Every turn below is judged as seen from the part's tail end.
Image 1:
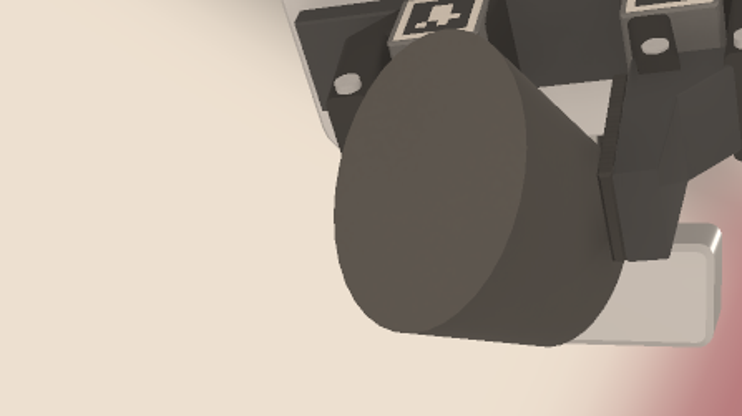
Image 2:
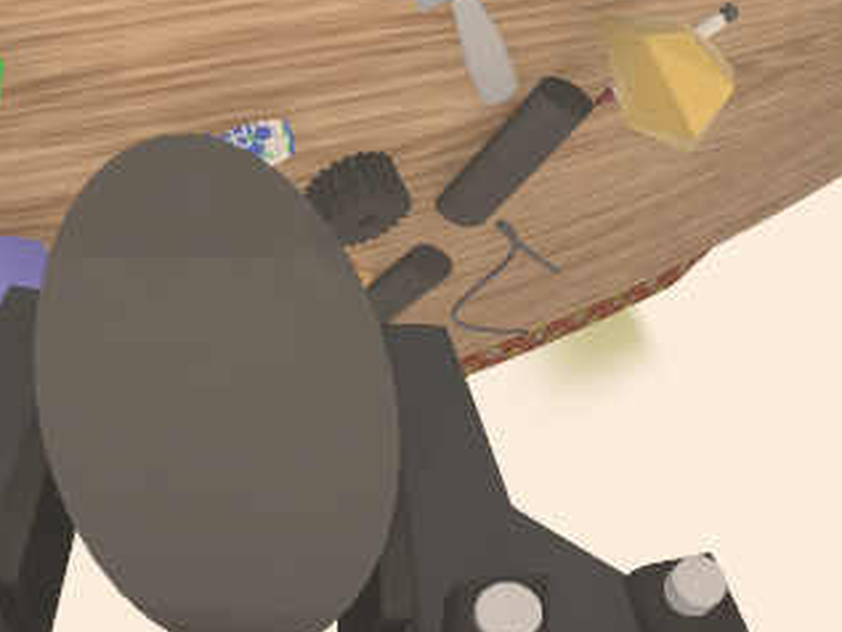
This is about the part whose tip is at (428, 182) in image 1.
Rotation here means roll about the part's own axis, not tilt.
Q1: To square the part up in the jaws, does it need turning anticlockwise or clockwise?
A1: clockwise
